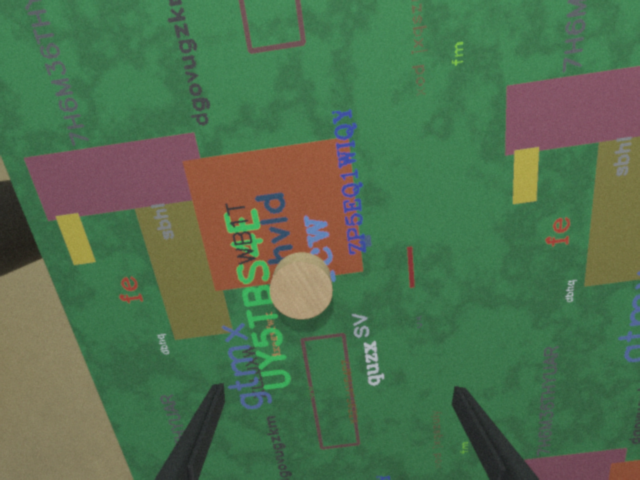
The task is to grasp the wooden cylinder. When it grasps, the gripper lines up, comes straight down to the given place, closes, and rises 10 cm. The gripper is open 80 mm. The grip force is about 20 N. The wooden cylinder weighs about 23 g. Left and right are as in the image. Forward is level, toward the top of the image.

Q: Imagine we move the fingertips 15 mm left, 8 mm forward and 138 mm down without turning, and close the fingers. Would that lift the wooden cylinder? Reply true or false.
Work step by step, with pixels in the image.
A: Open fingertips: (252, 246) and (360, 249)
Their height above the table: 17 mm
Way in: clear.
Between the pads: nothing. They close 5 mm to the side of it.
Answer: false
